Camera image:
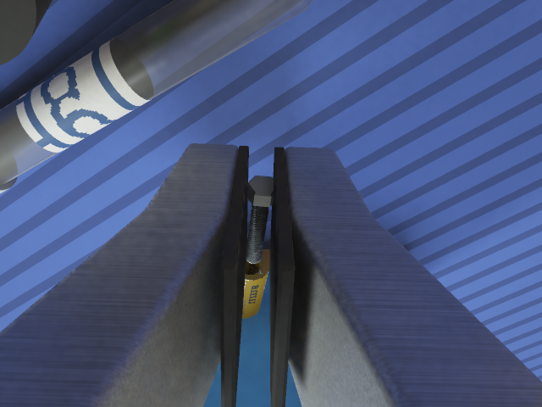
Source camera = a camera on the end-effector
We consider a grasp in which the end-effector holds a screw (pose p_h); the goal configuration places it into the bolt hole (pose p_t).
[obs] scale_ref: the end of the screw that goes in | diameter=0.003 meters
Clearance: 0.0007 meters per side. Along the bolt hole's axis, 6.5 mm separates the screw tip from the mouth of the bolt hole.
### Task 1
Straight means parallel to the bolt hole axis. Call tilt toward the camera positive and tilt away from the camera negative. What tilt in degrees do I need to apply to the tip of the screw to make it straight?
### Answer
+5°

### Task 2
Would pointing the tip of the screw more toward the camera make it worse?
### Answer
No

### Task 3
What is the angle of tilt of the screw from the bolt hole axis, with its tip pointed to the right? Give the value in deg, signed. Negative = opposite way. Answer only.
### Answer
2

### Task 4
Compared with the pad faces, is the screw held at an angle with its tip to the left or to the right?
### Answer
Left

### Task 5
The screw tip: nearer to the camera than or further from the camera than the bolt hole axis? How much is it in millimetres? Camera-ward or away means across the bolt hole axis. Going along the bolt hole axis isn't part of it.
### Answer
Nearer, 4.3 mm
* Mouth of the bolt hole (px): (249, 264)
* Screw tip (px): (253, 257)
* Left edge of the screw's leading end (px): (245, 256)
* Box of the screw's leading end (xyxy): [245, 251, 261, 264]
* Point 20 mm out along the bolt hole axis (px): (264, 186)
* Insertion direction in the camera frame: [-0.16, 0.76, 0.63]
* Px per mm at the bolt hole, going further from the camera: 3.6
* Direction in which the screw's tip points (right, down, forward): [-0.11, 0.71, 0.70]
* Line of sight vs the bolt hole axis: 44°
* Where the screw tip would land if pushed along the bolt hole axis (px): (248, 280)
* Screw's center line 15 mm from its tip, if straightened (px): (265, 195)
